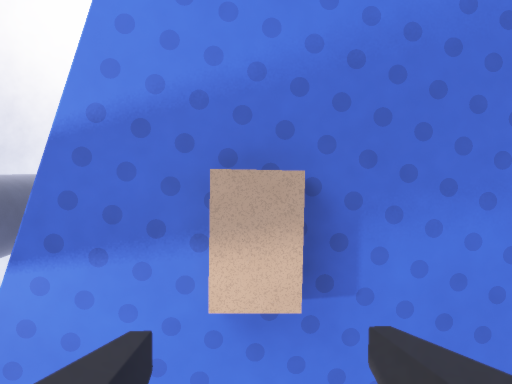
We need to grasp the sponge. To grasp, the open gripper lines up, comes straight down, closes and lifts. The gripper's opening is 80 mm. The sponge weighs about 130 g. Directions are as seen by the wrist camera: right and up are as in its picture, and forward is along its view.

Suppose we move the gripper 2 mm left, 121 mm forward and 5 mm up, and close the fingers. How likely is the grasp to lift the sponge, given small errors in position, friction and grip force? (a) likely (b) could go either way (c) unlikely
a

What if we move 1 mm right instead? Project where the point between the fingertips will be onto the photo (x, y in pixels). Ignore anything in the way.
(265, 347)

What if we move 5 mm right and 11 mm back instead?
(277, 360)

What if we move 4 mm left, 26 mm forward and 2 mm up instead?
(251, 319)

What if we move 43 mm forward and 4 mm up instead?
(260, 303)

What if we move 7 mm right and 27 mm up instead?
(281, 274)

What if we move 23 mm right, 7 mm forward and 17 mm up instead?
(320, 296)

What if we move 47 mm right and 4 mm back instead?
(392, 352)
